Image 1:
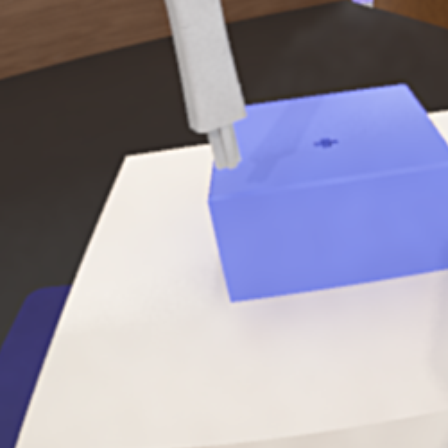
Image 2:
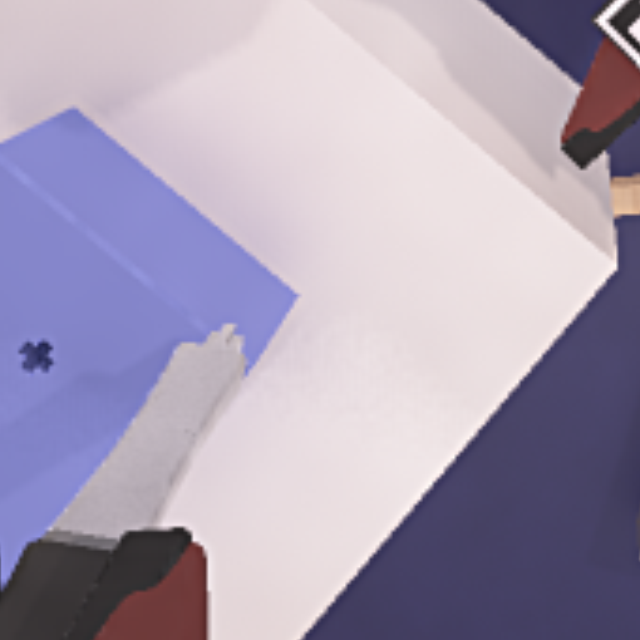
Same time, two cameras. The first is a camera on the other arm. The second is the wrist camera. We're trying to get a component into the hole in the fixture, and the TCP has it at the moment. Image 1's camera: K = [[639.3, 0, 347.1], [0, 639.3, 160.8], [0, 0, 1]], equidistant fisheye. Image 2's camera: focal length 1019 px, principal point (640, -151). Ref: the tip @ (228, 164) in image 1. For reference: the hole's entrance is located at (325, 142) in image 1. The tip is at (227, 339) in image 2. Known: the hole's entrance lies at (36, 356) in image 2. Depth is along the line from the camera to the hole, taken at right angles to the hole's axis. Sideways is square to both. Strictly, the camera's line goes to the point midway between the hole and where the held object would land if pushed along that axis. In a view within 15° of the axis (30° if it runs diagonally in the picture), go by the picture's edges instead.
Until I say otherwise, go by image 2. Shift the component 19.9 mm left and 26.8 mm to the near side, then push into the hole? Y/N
No. That move goes the wrong way. Tilt the component's rear end 2° left, pivoting on its tip. Turn it 27° clockwise, as seen from its rear end. Shift the component 19.9 mm left and 26.8 mm to the far side. Then slide it straight in.
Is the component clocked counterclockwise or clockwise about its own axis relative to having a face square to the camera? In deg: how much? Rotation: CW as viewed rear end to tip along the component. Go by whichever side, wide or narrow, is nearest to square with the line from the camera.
Hard to tell from this view: probably between 9° counterclockwise and 38° counterclockwise. I'd look again from closer, or from another side.
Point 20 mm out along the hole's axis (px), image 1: (316, 61)
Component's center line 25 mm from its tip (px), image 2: (167, 434)
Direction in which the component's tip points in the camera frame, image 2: [-0.10, -0.01, 0.99]
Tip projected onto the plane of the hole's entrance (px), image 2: (247, 310)
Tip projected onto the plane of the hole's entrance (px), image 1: (237, 208)
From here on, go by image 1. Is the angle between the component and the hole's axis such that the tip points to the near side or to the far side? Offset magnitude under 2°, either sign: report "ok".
ok
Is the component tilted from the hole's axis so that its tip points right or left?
Right
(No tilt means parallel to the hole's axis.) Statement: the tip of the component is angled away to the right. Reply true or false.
true
